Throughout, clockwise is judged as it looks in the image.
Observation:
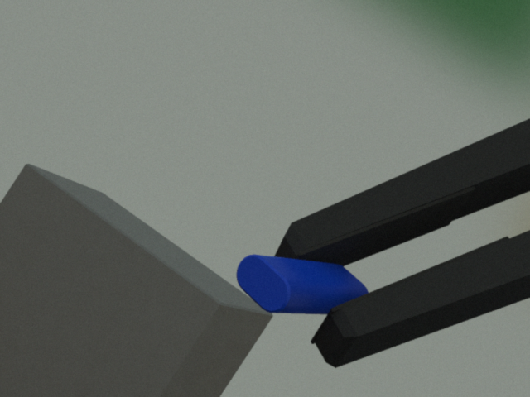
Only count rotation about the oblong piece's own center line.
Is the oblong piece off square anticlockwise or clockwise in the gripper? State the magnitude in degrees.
18° anticlockwise
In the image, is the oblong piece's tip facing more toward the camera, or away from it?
Toward
